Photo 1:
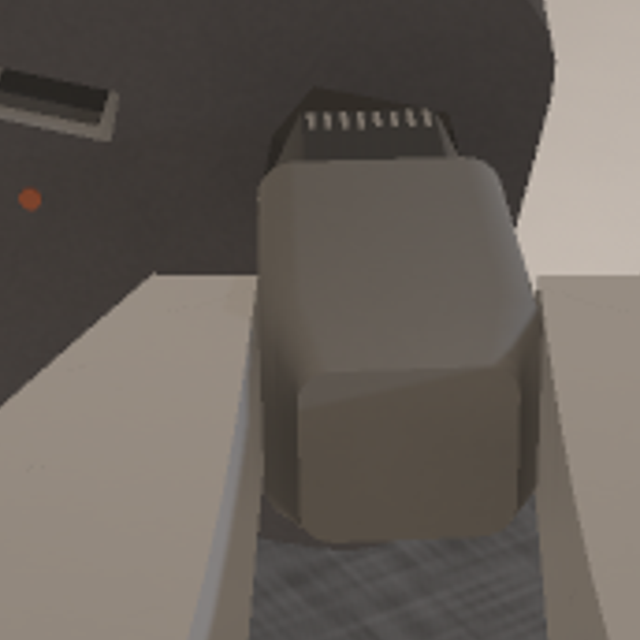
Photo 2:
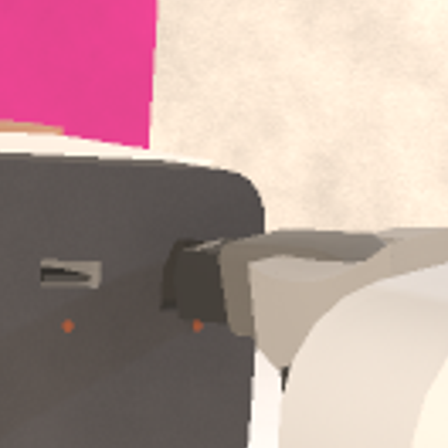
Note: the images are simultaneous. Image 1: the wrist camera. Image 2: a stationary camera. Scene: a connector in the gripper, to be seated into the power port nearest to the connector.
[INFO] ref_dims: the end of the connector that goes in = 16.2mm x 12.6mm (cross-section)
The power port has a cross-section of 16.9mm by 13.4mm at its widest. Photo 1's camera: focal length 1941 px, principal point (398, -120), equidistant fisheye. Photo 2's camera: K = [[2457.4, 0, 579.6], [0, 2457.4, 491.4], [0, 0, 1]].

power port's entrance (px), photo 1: (365, 167)
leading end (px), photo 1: (368, 178)
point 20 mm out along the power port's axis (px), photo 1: (361, 282)
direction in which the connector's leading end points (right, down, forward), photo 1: [-0.07, -0.25, 0.97]
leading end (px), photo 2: (207, 277)
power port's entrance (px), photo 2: (200, 275)
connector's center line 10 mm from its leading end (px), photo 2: (241, 279)
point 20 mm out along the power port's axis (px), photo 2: (263, 289)
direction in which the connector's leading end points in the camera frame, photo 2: [-0.73, -0.11, 0.67]
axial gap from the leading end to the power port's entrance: 2 mm
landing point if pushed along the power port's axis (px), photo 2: (201, 275)
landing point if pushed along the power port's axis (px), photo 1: (368, 168)
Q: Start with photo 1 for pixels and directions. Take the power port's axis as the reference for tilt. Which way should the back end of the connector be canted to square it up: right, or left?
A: It should be canted left.
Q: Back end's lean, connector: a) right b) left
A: a
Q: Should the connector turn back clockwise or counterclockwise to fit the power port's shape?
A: clockwise
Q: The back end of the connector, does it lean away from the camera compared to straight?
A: No
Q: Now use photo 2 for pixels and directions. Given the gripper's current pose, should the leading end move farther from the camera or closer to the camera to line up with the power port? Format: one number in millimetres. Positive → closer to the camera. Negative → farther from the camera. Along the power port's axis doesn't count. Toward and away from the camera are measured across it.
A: 0
